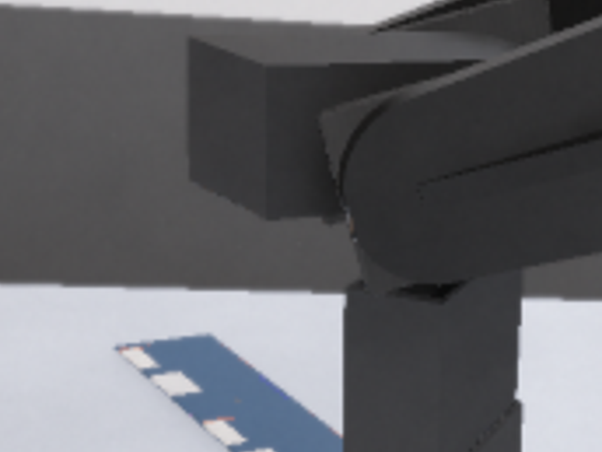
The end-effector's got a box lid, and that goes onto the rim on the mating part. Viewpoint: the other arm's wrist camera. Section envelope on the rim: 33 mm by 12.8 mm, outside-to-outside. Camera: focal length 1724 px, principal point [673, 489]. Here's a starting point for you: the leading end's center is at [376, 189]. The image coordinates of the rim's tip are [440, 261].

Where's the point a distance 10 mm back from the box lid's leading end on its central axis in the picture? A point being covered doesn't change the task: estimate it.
[379, 104]
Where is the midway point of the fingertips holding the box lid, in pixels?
[320, 174]
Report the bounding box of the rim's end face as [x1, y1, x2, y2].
[344, 224, 525, 304]
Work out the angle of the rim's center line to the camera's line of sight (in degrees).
73
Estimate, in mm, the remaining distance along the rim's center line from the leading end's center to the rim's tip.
13.3 mm
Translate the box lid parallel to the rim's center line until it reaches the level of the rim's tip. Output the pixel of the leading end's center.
[374, 296]
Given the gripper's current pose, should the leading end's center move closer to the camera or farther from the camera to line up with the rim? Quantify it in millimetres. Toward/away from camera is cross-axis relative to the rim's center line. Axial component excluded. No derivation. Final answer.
15.8 mm farther
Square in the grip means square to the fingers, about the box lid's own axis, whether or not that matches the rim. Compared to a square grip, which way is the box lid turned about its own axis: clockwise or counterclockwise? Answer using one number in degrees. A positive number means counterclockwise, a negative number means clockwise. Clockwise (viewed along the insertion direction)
20
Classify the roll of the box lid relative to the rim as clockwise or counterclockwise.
clockwise
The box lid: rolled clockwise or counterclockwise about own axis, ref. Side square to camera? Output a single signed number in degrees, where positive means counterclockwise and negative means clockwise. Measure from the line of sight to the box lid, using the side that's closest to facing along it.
31
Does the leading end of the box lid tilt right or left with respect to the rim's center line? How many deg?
1° left
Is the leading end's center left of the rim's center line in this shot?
yes
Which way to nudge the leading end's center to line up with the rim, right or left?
right
